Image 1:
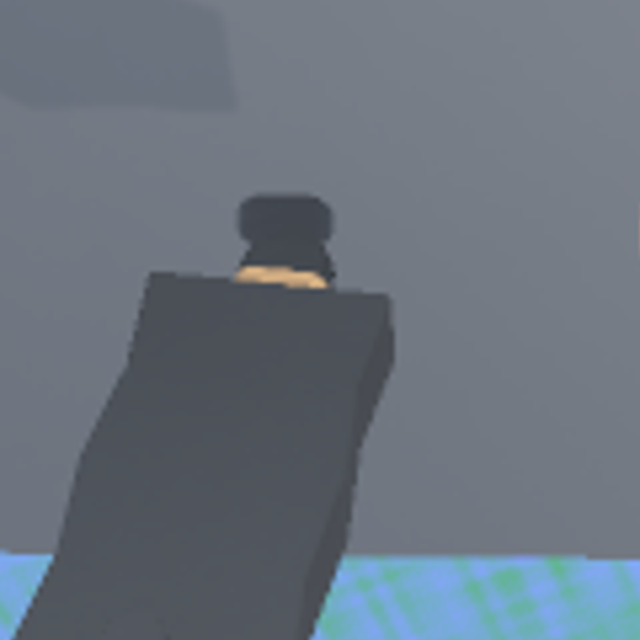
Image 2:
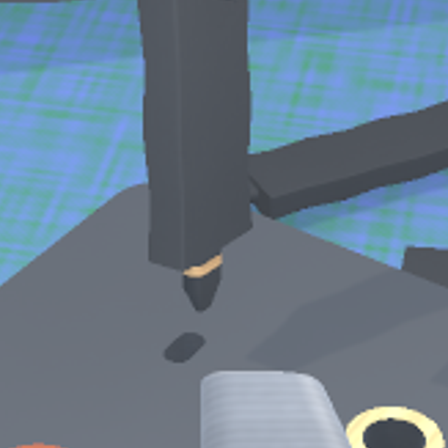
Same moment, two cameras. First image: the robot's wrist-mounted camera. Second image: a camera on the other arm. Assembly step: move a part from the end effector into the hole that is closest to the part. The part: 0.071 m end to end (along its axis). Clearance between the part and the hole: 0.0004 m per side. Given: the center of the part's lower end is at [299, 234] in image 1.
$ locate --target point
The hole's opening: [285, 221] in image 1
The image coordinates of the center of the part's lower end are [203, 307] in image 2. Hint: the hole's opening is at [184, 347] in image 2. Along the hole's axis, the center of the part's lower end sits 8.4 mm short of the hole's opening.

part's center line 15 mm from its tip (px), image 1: [243, 410]
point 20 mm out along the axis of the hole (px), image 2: [184, 201]
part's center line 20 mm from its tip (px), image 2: [198, 134]
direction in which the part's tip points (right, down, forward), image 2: [0.01, 0.83, 0.56]
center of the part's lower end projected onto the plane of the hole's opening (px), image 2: [202, 366]
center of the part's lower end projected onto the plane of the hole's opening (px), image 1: [308, 164]
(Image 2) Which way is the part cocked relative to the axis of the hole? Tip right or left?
right
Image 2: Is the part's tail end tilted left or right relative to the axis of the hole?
left
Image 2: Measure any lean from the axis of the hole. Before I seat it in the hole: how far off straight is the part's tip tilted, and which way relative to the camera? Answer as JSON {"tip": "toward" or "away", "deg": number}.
{"tip": "toward", "deg": 11}
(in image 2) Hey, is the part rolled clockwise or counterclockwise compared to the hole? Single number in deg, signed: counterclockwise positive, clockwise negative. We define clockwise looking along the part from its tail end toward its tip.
-1
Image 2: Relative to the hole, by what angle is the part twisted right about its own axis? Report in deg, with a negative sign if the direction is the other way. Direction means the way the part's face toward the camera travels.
-1
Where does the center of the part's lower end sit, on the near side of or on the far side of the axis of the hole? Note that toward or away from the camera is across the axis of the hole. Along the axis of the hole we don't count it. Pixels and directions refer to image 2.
near side
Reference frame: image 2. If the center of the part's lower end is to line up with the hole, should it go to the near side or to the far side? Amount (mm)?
3.4 mm to the far side
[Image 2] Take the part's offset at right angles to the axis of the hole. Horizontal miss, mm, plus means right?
2.1 mm
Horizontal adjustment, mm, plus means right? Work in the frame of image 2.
-2.1 mm
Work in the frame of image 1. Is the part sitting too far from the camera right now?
No
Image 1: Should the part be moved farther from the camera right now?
Yes
